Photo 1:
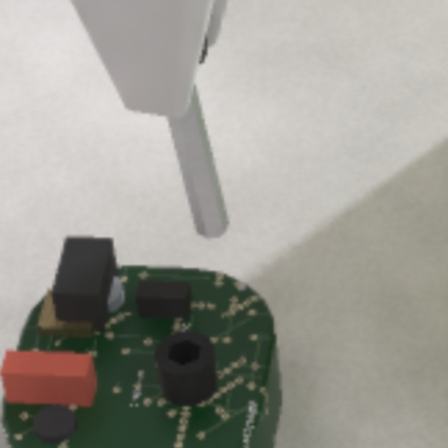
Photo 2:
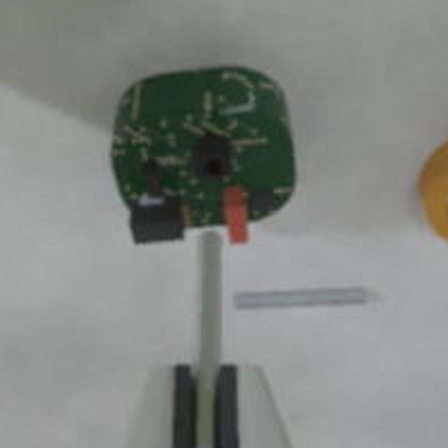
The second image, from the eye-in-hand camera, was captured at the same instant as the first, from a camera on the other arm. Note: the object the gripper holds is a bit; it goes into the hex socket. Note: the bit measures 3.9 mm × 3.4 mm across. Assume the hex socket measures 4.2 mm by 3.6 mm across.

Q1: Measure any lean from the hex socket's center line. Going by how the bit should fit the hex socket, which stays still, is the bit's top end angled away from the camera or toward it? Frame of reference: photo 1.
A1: The top end is angled 4 degrees away from the camera.
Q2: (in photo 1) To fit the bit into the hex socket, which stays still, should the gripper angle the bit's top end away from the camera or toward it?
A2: Angle the top end 4 degrees toward the camera.
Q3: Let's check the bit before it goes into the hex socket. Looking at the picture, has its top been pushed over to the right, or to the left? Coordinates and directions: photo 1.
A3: Left
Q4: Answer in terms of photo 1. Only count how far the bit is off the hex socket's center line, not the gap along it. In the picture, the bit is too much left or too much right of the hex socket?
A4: Too much right
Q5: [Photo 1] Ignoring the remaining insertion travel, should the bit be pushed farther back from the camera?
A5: Yes.
